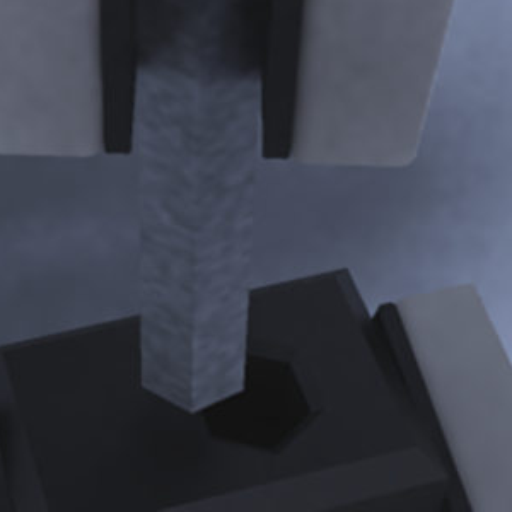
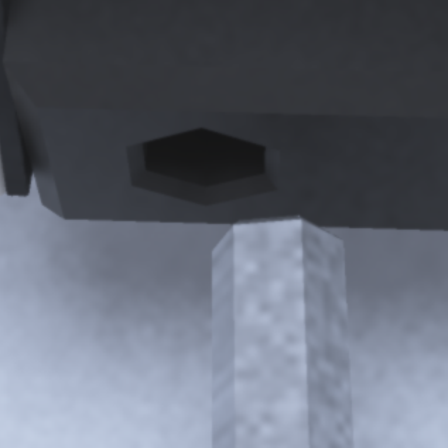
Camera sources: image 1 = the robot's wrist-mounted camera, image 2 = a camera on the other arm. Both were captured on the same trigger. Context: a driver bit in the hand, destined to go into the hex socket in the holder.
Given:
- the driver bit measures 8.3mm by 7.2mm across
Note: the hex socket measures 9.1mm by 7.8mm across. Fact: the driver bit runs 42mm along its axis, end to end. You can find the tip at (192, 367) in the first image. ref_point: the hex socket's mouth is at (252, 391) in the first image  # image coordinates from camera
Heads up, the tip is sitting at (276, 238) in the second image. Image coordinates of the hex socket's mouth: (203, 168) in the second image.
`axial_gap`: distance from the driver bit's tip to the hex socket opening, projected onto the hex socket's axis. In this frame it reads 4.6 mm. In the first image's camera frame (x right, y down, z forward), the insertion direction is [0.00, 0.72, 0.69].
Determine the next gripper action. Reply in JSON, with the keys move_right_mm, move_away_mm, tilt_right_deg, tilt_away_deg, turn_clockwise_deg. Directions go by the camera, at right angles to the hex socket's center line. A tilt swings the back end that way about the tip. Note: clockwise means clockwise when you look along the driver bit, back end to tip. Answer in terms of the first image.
{"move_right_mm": 4.5, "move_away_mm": 1.7, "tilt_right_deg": 2, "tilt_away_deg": 1, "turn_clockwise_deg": -19}
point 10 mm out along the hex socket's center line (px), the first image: (261, 310)
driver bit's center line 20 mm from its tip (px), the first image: (196, 188)
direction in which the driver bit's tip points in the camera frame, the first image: [0.03, 0.71, 0.70]
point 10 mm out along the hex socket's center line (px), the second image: (197, 317)
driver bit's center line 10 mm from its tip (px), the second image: (280, 395)
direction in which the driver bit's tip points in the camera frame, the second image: [0.02, -0.85, 0.53]
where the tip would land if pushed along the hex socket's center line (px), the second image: (277, 172)
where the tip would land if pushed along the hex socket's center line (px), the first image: (190, 403)
